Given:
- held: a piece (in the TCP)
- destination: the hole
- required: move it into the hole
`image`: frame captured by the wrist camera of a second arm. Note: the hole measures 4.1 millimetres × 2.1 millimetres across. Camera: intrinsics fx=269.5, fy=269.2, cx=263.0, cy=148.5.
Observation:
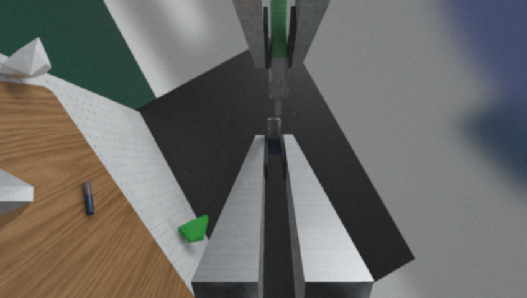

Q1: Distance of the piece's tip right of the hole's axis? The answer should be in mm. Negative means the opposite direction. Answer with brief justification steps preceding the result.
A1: Tip at [278, 115], hole at [273, 119]
Gap along the axis ≈ 2.2 mm
Pushed straight in, it lands at [278, 118]
Its miss has a component of 4.3 px right
Scale that way ≈ 1.6 px/mm
Offset = 4.3 / 1.6 = 2.7 mm
Final answer: +2.7

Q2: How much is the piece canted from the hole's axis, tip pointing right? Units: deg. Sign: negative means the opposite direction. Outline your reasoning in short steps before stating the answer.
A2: Tip at [278, 115]
50 mm back along its center line: [278, 27]
If it were straight, that would be at [277, 27]
The difference has a component of 1.2 px right
At about 1.79 px/mm, that's 1.2 / 1.79 = 0.7 mm
Its back end leans asin(0.7 / 50) = 1° that way, so its tip points left
Final answer: -1
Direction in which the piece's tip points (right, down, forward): [0.01, 0.94, 0.35]
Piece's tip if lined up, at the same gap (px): [273, 115]
